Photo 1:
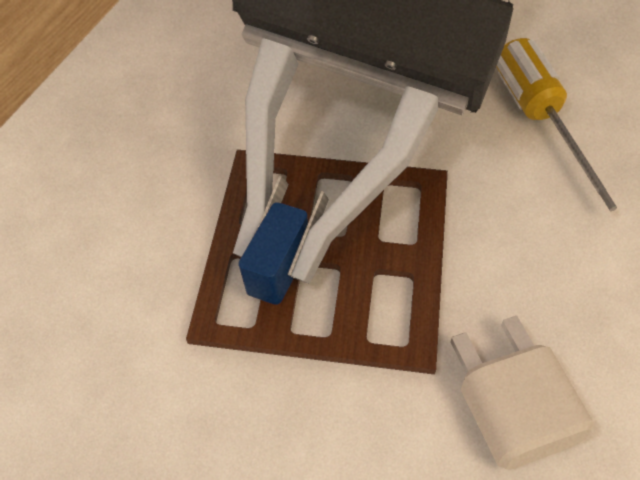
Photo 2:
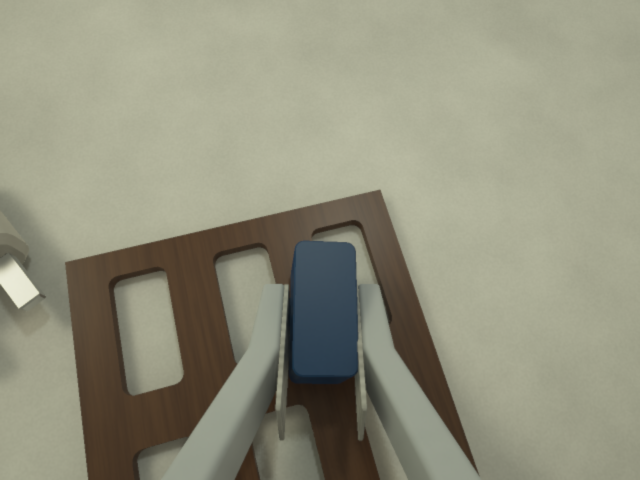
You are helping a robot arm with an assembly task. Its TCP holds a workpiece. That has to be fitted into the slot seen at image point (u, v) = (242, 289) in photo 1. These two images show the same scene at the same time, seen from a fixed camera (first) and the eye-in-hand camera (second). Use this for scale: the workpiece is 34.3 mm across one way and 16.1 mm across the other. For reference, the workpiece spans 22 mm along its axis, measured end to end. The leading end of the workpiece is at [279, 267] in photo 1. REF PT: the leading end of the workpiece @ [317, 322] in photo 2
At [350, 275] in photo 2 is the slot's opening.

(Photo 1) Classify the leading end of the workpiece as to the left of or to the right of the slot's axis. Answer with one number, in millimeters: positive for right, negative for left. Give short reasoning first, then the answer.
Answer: Lower end at [279, 267], slot at [242, 289]
Gap along the axis ≈ 1.7 mm
Pushed straight in, it lands at [279, 269]
Its miss has a component of 39.6 px right
Scale that way ≈ 2.39 px/mm
Offset = 39.6 / 2.39 = 16.6 mm
Answer: 16.6
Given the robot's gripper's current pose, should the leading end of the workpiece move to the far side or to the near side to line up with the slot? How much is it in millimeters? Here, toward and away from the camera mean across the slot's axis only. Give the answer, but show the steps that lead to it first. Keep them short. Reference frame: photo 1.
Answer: Photo 1: lower end at [279, 267], slot at [242, 289]
Photo 2: lower end at [317, 322], slot at [350, 275]
Let g be the gap along the axis, d the offset away from photo 1's camera, and s the offset to the right in photo 1
s ≈ 16.5 mm
In photo 1 it looks 6.0 mm out along the axis: 0.52 g + 0.85 d - 0.04 s = 6.0
In photo 2 it looks -16.2 mm out along the axis: 0.29 g - 0.55 d - 0.78 s = -16.2
Solving: g = 1.6 mm, d = 6.9 mm
Answer: 6.9 mm to the near side
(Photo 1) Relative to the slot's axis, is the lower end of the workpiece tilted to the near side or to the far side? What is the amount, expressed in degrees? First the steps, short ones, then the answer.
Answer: Lower end at [279, 267]
20 mm back along its center line: [273, 240]
If it were straight, that would be at [276, 240]
The difference has a component of 0.7 px to the far side
At about 2.06 px/mm, that's 0.7 / 2.06 = 0.3 mm
Its tail end leans asin(0.3 / 20) = 1° that way, so its lower end points to the near side
Answer: 1° to the near side
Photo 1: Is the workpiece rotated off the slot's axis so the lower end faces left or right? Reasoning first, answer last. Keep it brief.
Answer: Lower end at [279, 267]
20 mm back along its center line: [273, 240]
If it were straight, that would be at [276, 240]
The difference has a component of 2.6 px left
At about 2.51 px/mm, that's 2.6 / 2.51 = 1.0 mm
Its tail end leans asin(1.0 / 20) = 3° that way, so its lower end points right
Answer: right
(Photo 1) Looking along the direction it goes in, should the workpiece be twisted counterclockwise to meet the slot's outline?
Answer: Yes.
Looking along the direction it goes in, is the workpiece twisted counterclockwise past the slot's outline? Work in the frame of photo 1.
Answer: No.
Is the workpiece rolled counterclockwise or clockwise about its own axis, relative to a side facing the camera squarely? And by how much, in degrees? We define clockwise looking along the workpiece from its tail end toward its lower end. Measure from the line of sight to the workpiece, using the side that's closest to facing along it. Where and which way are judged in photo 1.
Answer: 35° clockwise
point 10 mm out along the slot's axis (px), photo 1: [239, 276]
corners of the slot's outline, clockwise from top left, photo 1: [231, 252], [269, 256], [254, 328], [213, 323]
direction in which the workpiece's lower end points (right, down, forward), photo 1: [0.06, 0.57, 0.82]
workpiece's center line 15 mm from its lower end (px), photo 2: [322, 311]
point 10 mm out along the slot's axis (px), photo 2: [354, 266]
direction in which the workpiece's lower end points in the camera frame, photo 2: [-0.10, 0.35, 0.93]
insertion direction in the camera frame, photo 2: [-0.05, 0.34, 0.94]
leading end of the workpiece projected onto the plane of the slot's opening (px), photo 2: [317, 323]
